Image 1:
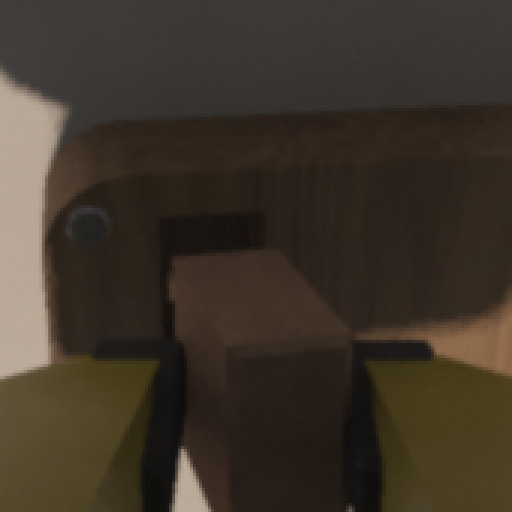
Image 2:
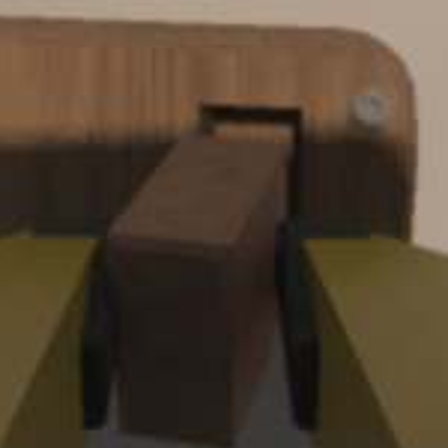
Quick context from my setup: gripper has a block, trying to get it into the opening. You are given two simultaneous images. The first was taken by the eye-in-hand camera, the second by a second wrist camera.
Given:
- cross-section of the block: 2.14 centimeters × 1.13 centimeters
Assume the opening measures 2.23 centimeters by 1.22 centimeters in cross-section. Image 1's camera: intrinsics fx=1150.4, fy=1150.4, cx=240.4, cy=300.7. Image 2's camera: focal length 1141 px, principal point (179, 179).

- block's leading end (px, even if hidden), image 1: (225, 343)
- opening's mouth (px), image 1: (213, 302)
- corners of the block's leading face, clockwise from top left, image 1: (179, 262), (265, 254), (267, 418), (186, 429)
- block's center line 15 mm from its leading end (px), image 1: (260, 400)
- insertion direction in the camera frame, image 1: [-0.15, -0.44, 0.89]
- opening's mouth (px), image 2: (248, 197)
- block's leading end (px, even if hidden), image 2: (236, 226)
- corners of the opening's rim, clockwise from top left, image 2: (198, 103), (303, 108), (297, 288), (197, 281)
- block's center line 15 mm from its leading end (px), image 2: (201, 290)
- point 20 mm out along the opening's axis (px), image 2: (224, 258)
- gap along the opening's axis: 10.1 mm
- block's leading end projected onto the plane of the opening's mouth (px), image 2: (248, 197)
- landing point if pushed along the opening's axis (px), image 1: (213, 302)

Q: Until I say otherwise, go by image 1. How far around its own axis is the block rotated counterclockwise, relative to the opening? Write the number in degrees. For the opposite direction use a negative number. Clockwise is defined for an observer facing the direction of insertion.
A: 0

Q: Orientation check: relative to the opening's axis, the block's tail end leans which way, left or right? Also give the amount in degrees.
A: 7° right

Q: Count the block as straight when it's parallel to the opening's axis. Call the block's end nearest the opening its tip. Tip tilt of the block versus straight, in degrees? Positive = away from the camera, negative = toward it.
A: +4°

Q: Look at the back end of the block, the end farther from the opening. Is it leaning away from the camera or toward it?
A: Toward it

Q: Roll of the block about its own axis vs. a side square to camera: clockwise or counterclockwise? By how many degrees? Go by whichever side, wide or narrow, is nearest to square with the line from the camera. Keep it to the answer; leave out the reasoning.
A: 27° clockwise

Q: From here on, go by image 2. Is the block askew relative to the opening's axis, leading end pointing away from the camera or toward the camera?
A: toward

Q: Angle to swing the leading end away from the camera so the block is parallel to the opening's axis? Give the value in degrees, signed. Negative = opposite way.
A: 7

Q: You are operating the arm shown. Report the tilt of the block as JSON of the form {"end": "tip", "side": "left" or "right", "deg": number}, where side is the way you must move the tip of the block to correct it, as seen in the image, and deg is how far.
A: {"end": "tip", "side": "left", "deg": 3}

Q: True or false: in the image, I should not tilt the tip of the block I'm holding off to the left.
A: False
